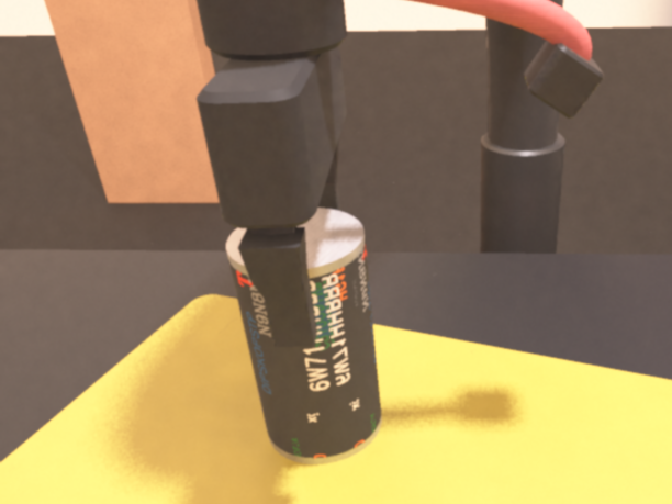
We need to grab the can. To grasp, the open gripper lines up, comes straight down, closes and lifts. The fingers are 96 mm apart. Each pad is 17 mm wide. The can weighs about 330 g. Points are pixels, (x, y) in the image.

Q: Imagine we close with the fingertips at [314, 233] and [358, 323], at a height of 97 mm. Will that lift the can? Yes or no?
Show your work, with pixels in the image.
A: Way in: clear.
The fingers overlap it by 25 mm from their tips.
Width at the pads: 63 mm
Once gripped, the pads press on it about 15° from head-on.
Weight: about 330 g
Center of mass: [312, 338], 16 mm horizontally from the middle of where it's gripped
The pads can hold that.
Answer: Yes
